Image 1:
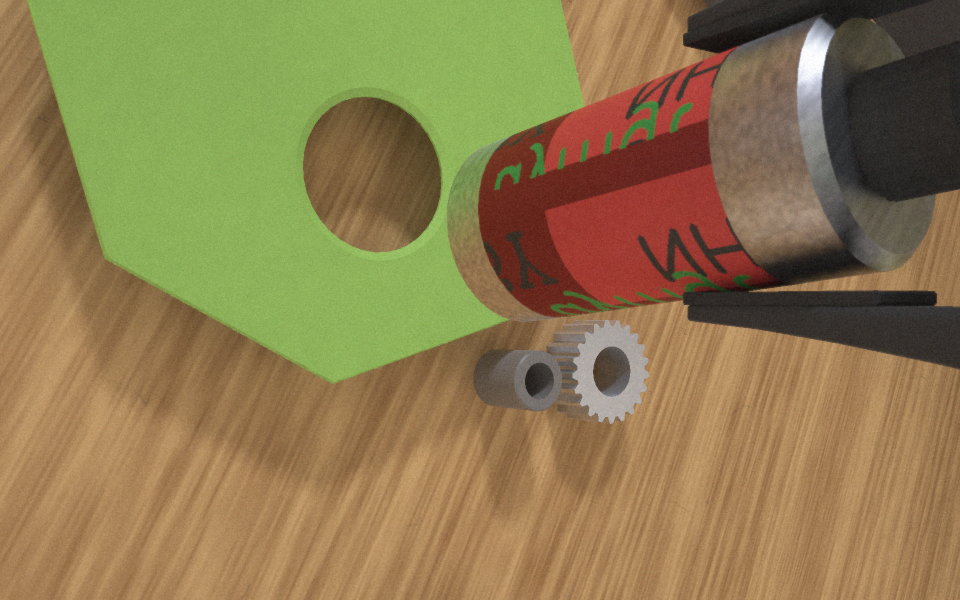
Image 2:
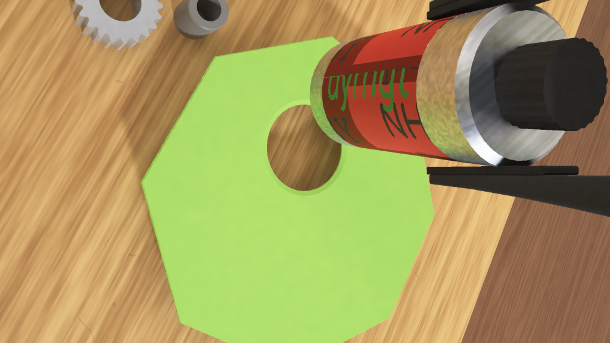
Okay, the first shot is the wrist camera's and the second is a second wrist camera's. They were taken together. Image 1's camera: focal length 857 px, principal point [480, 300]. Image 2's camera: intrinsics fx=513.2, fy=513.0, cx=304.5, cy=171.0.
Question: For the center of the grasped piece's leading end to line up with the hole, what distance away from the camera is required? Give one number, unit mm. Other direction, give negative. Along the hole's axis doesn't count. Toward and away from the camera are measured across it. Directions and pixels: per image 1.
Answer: -1.9
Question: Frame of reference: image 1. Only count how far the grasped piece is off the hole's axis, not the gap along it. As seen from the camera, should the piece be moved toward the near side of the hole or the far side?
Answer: near
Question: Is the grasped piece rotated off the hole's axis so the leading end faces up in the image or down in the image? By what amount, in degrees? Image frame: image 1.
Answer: Down, 3 deg
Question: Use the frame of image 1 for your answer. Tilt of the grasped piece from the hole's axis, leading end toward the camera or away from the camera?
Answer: Toward
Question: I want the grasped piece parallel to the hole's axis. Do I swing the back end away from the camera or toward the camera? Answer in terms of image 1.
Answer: Toward
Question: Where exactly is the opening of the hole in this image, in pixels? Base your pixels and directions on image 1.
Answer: [377, 174]
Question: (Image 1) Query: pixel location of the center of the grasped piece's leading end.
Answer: [512, 233]
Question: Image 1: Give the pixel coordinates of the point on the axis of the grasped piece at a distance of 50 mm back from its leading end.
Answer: [726, 177]
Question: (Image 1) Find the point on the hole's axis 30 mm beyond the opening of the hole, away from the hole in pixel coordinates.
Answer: [444, 152]
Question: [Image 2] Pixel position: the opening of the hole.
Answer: [306, 147]
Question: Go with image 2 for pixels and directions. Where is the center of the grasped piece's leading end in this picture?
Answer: [354, 94]
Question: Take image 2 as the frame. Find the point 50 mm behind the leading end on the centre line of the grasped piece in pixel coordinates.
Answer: [450, 90]
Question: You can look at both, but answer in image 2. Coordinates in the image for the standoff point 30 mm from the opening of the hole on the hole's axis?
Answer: [346, 147]
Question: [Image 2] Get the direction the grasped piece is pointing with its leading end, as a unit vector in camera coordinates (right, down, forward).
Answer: [-0.41, -0.12, 0.90]
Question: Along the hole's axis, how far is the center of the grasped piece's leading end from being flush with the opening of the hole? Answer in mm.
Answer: 43.9 mm
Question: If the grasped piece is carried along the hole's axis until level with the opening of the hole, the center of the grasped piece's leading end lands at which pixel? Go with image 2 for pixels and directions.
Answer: [293, 104]
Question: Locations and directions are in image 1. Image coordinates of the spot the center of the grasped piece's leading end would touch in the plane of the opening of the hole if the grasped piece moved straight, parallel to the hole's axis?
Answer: [404, 250]
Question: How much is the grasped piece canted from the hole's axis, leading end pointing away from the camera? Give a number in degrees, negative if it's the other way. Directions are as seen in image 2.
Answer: +6
